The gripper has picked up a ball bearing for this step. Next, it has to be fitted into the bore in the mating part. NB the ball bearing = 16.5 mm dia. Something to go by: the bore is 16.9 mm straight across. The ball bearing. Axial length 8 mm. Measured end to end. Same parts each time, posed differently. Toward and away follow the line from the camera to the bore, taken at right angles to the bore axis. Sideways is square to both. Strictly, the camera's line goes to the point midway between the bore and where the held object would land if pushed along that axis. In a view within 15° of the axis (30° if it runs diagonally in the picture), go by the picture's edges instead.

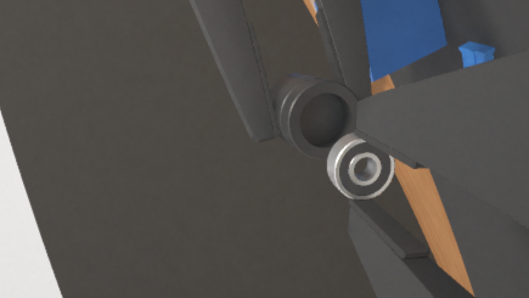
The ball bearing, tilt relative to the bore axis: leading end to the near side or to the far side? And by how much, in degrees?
far side, 4 deg

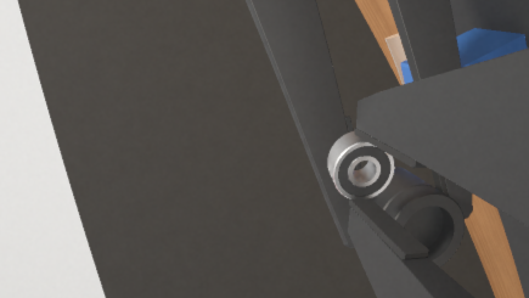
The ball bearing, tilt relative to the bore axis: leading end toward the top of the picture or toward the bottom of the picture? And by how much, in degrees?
up, 11 deg

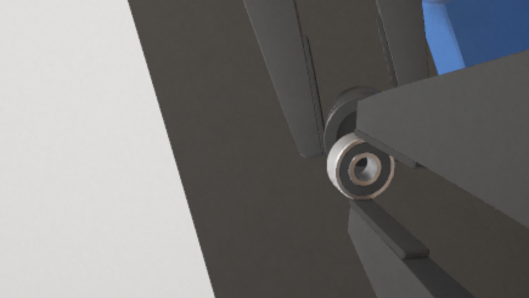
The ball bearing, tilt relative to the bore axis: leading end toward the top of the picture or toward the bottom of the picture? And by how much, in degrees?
0 deg

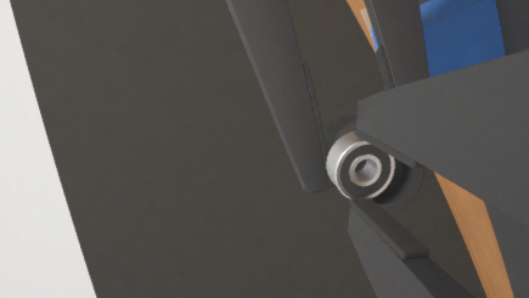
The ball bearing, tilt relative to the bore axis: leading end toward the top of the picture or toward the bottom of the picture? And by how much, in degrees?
up, 7 deg

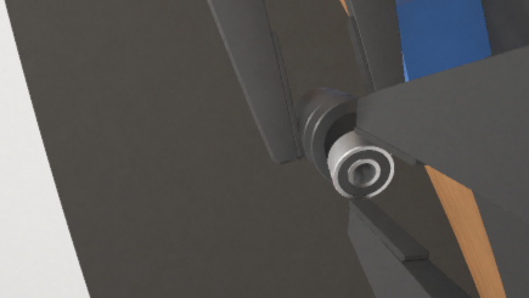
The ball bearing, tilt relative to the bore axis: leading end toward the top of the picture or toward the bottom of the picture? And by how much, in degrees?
up, 20 deg

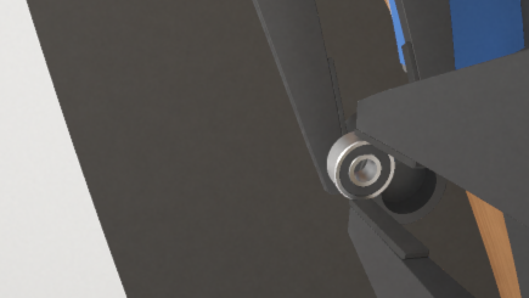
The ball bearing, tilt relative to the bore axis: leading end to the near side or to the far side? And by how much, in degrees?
far side, 2 deg

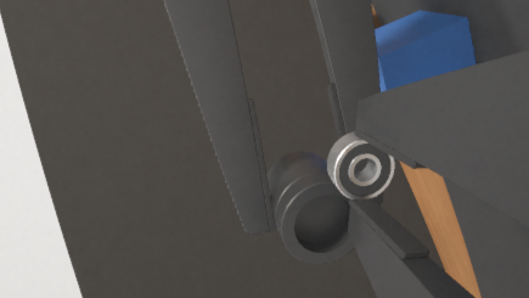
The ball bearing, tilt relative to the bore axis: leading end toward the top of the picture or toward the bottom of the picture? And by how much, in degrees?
up, 2 deg

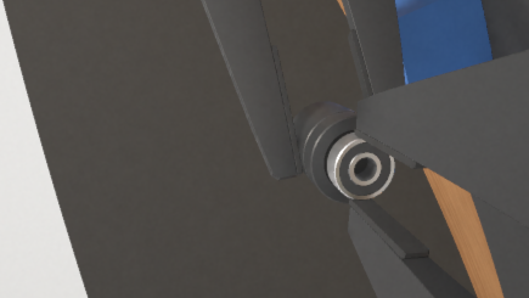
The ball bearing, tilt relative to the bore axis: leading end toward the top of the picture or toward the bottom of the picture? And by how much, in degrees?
0 deg
